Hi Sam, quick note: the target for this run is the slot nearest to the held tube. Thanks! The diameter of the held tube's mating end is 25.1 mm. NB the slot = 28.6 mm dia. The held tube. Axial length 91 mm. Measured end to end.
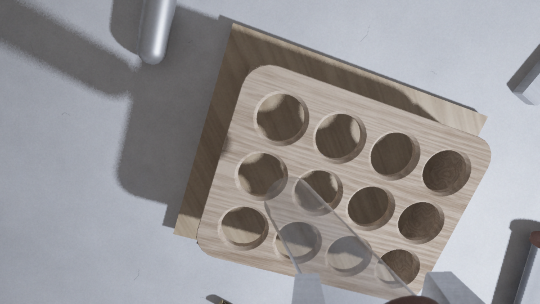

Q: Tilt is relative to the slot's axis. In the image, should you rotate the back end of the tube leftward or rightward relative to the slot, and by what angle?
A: Leftward, 10°
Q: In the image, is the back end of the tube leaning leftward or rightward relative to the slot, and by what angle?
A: Rightward, 10°
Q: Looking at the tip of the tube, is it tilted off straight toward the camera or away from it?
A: Toward
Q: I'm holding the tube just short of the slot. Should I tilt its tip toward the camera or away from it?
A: Away from the camera.
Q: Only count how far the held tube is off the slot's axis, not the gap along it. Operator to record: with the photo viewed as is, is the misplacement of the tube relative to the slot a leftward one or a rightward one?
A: Rightward
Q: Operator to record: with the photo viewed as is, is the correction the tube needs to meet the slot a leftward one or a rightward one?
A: Leftward
